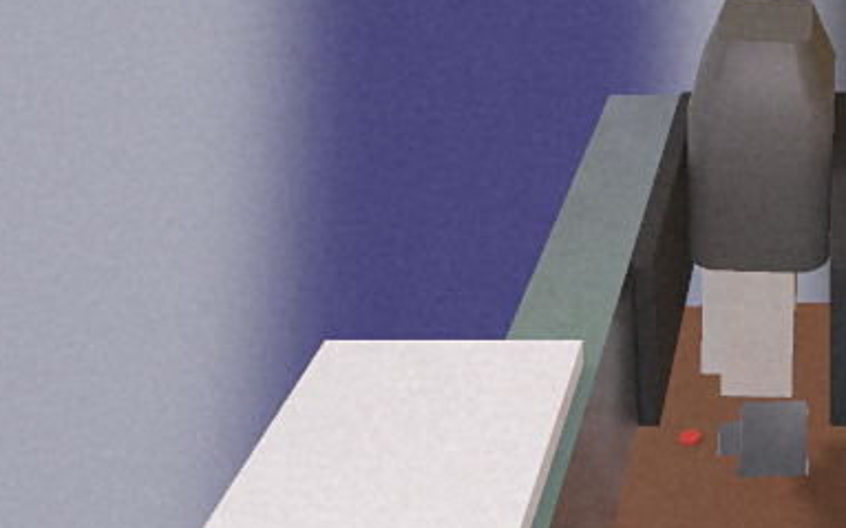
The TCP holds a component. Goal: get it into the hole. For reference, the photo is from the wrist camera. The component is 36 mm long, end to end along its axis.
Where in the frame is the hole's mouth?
(773, 437)
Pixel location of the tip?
(760, 361)
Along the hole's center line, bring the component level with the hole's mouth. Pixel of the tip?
(761, 444)
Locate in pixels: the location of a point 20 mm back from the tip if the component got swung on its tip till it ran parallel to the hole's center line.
(756, 176)
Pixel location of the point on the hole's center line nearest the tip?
(772, 354)
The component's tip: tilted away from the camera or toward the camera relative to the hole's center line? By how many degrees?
1.1° away
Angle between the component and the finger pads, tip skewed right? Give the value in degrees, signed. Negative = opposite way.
-2.0
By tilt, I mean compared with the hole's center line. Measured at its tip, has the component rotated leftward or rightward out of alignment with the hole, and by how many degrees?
Leftward, 1.9°
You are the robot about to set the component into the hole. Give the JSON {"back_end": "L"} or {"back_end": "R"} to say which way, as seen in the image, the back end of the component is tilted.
{"back_end": "R"}
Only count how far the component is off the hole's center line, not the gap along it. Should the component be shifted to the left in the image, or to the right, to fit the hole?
It should be shifted to the right.
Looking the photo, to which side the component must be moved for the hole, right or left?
Right
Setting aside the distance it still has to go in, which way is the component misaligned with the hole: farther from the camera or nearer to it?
Nearer
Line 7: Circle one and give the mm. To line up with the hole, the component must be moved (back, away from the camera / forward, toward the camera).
Back, away from the camera, 1 mm
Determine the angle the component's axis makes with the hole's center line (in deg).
2.2
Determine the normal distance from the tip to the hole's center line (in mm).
2
